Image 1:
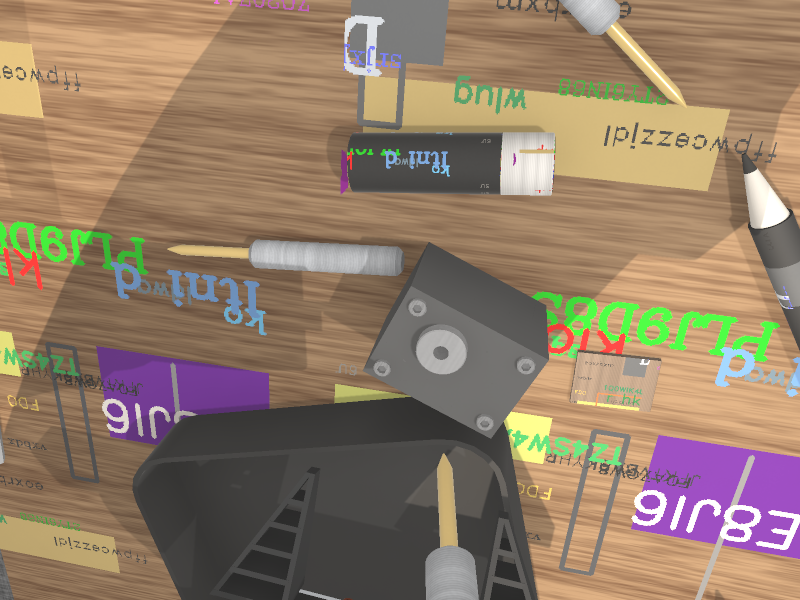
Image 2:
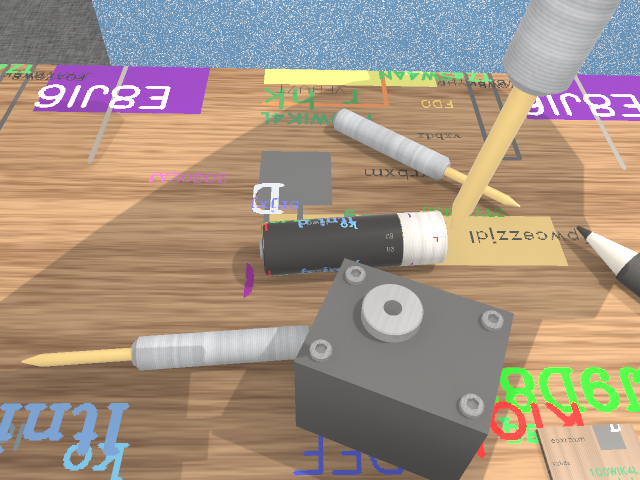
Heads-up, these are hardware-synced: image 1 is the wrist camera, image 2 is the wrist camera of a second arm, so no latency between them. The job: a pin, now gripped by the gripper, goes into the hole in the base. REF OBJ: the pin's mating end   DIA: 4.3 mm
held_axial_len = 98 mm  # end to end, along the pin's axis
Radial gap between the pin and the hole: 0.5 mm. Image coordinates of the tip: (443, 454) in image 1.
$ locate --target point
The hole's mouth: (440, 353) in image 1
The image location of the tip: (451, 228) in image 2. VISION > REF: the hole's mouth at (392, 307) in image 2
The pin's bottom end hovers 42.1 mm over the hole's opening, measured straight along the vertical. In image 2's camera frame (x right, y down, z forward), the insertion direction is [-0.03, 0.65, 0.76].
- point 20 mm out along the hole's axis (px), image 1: (433, 384)
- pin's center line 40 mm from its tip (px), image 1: (450, 569)
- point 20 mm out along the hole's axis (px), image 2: (402, 263)
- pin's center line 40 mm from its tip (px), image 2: (539, 64)
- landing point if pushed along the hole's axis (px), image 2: (420, 332)
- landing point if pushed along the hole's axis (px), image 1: (458, 376)

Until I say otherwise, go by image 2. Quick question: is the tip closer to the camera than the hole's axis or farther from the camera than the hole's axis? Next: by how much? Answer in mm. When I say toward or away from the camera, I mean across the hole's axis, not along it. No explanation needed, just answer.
closer, 6 mm

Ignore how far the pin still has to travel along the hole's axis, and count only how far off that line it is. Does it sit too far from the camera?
No.

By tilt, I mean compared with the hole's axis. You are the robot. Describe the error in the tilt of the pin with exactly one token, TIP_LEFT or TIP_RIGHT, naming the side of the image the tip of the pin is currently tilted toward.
TIP_LEFT

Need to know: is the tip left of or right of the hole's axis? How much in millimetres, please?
right, 9 mm
